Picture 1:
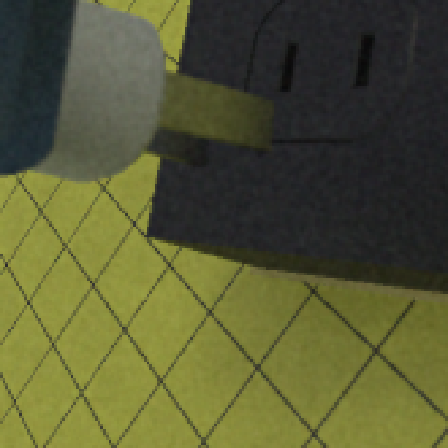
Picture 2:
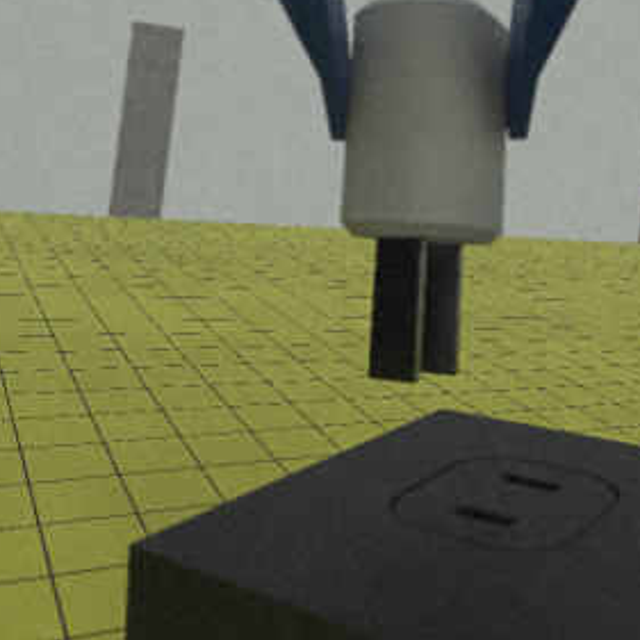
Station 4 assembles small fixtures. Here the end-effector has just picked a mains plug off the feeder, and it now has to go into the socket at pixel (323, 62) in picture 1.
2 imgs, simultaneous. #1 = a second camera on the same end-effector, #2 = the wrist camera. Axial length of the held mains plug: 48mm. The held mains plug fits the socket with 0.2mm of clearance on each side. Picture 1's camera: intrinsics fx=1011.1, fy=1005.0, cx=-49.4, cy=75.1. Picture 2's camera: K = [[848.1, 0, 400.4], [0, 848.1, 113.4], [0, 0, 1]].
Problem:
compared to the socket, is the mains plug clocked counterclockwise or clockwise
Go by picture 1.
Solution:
counterclockwise
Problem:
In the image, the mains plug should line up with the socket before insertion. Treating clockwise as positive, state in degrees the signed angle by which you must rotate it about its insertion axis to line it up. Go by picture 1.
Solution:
+7°
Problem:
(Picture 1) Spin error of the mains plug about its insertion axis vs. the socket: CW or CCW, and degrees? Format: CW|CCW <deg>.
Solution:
CCW 7
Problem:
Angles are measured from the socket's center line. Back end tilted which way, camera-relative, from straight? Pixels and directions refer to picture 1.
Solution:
Away from the camera.
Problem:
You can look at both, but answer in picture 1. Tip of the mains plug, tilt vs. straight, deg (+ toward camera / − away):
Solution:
6°
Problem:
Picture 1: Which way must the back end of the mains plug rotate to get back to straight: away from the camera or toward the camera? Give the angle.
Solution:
Toward the camera, 6°
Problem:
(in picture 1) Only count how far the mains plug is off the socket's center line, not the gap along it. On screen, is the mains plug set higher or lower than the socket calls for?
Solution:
lower
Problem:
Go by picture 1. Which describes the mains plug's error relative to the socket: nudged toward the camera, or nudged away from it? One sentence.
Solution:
It's nudged toward the camera.
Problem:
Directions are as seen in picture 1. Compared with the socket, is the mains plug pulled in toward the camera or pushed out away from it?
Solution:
Pulled in
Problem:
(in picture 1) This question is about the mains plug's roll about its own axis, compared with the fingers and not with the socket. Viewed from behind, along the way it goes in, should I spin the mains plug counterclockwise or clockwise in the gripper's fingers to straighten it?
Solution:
counterclockwise
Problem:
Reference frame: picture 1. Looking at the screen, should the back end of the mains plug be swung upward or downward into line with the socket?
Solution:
upward
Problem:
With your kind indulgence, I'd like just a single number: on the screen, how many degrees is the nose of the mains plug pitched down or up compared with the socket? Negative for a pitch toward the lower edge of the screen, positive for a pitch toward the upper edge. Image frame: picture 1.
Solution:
+4°
